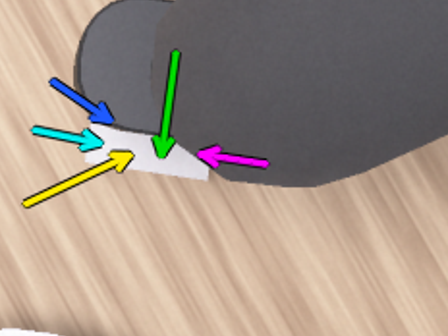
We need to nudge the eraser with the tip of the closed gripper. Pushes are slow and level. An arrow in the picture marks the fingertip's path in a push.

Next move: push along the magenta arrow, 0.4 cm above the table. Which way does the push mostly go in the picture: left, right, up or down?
left

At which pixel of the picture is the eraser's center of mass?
(148, 146)

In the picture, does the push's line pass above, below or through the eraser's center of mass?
Through it

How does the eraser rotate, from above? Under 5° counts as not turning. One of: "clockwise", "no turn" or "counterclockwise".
no turn
